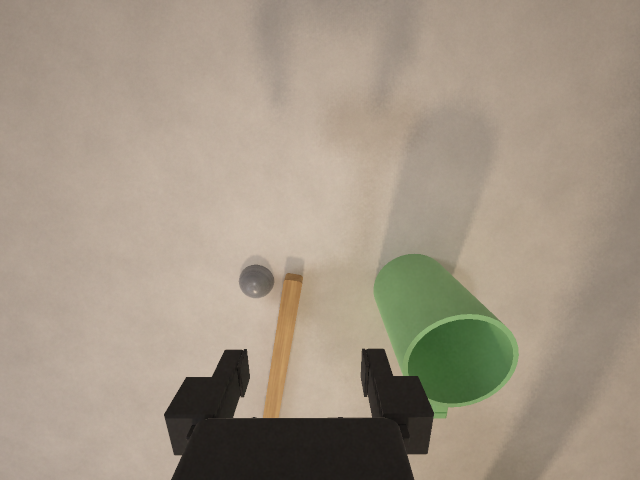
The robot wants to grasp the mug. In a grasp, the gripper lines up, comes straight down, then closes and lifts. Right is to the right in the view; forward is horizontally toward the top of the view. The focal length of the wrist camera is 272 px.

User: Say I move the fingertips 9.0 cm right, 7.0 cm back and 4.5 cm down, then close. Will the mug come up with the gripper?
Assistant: Yes

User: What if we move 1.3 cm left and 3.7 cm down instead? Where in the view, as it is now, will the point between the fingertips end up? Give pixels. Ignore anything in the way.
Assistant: [289, 323]

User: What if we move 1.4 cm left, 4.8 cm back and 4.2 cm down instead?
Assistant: [291, 372]
